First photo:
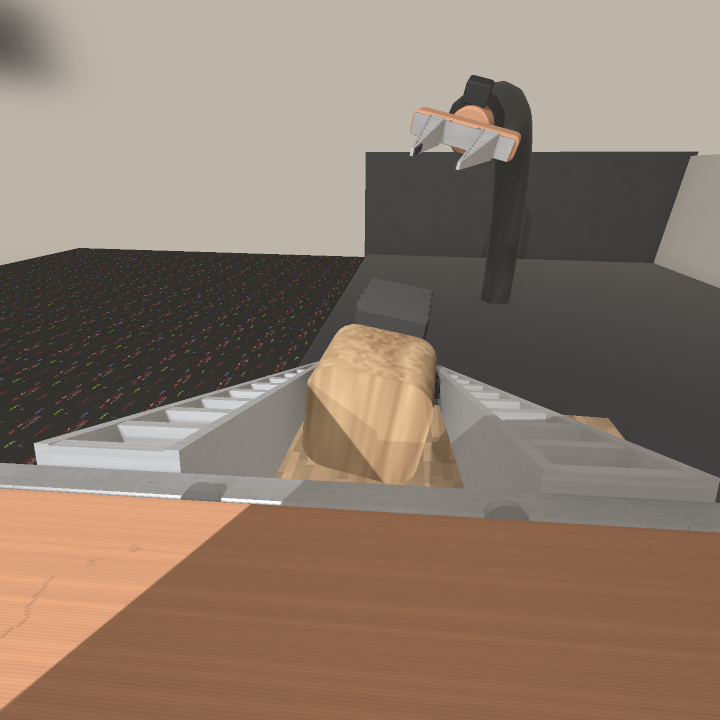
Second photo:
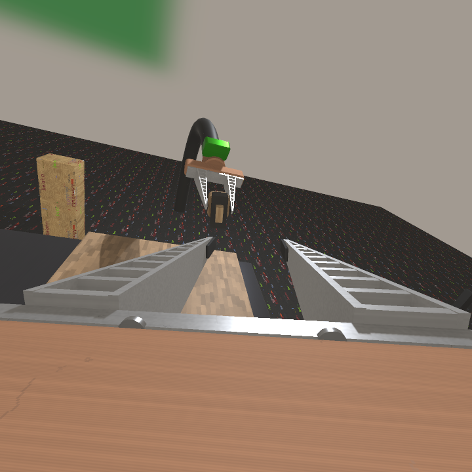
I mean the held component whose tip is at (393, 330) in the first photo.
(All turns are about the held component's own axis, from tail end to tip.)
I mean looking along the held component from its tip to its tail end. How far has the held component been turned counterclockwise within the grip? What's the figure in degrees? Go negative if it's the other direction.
+9
